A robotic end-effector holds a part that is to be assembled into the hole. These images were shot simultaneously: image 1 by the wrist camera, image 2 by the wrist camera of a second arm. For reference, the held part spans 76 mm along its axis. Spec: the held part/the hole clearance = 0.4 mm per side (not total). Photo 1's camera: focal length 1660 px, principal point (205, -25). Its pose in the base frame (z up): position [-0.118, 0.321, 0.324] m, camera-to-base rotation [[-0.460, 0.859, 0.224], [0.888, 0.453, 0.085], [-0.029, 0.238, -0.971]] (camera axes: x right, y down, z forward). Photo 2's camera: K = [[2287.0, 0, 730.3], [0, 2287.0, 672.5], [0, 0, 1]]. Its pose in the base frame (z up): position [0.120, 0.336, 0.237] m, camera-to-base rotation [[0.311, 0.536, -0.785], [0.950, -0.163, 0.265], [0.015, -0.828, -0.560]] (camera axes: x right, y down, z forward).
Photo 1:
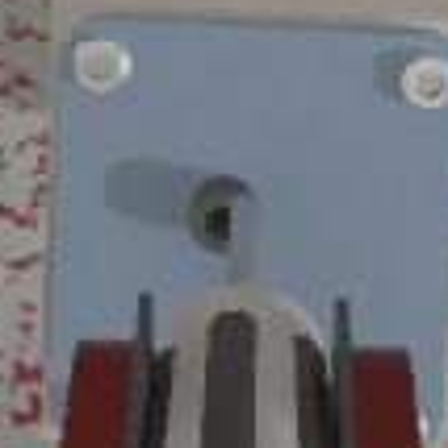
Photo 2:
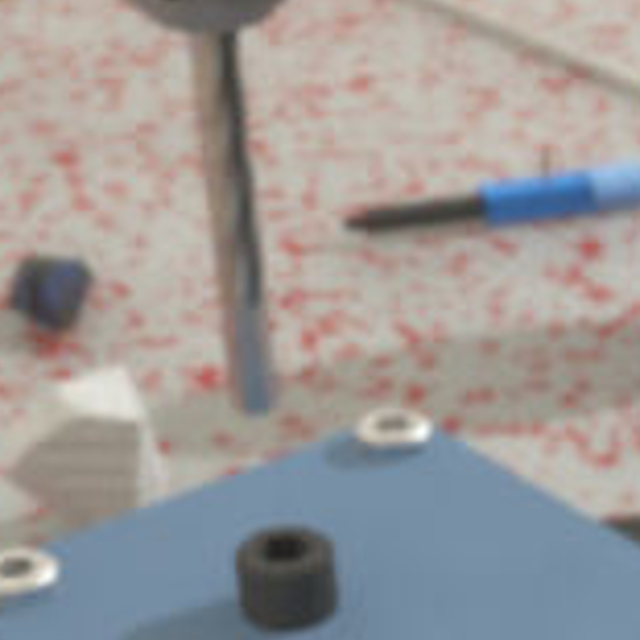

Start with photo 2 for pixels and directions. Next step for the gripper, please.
Shift the part 1.0 mm right and 6.5 mm towards the camera. Then guide it straight in.
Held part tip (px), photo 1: (245, 209)
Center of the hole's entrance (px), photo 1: (223, 224)
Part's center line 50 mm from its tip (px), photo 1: (240, 434)
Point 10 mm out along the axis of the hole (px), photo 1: (222, 257)
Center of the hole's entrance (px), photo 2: (283, 548)
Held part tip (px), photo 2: (255, 407)
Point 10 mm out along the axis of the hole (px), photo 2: (272, 443)
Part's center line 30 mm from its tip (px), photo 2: (216, 57)
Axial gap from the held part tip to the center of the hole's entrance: 10.1 mm
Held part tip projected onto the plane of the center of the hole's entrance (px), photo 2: (267, 511)
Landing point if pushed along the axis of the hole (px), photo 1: (246, 178)
